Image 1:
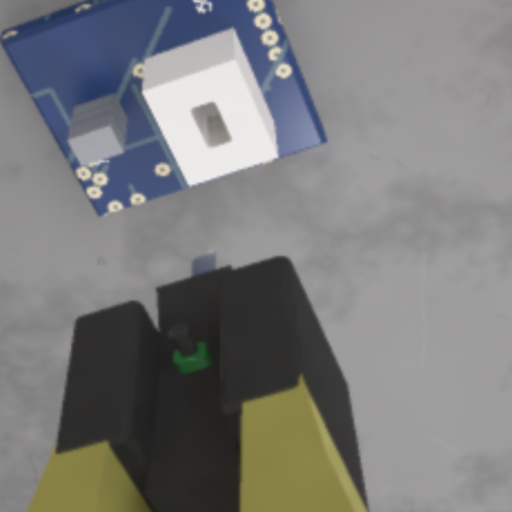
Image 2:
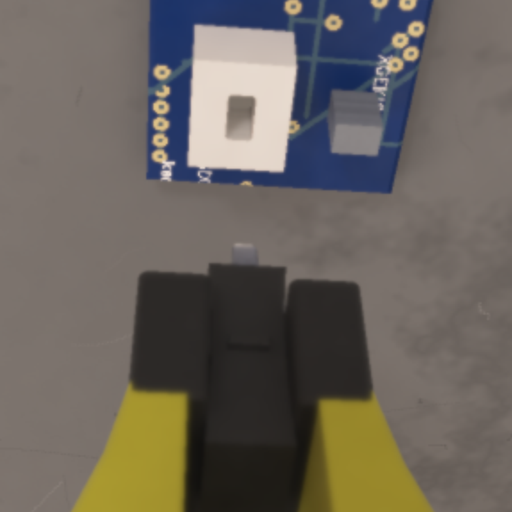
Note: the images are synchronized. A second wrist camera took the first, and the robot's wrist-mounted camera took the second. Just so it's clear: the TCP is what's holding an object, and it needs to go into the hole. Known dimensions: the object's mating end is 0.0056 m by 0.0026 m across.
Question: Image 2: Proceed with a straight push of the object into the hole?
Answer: Yes. It's lined up and straight, so slide it straight in.
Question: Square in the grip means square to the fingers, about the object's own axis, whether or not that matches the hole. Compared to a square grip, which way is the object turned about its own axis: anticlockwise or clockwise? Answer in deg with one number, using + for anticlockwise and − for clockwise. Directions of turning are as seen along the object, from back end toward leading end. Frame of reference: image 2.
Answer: 0.0
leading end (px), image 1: (213, 266)
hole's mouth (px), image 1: (211, 125)
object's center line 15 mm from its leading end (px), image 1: (215, 381)
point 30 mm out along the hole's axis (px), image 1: (214, 294)
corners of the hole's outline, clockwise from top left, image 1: (188, 108), (214, 100), (233, 141), (208, 149)
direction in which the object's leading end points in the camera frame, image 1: [0.00, -0.49, 0.87]
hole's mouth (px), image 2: (240, 118)
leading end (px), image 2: (242, 258)
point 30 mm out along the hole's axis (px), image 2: (242, 285)
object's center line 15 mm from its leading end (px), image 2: (243, 364)
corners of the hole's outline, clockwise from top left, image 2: (228, 94), (256, 96), (252, 141), (224, 139)
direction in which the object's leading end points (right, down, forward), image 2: [-0.04, -0.69, 0.72]
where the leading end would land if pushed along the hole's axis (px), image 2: (240, 118)
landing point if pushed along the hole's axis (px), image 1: (211, 125)
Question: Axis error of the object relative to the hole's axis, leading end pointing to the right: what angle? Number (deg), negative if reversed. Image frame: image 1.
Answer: 0.0
